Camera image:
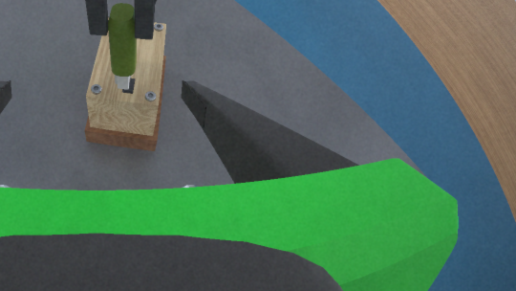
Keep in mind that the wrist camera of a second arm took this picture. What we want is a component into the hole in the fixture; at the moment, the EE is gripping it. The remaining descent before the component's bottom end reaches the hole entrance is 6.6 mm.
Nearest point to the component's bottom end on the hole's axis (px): [128, 79]
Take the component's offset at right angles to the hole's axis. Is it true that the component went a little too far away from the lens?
No
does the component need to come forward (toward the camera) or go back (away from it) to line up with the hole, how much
back, 2.2 mm
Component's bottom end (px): [124, 81]
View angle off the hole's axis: 36 deg
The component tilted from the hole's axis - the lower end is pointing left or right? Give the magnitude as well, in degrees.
Right, 2 deg
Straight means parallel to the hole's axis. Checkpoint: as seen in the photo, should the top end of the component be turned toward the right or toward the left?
right
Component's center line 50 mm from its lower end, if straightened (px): [125, 22]
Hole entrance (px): [128, 85]
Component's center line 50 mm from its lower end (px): [122, 20]
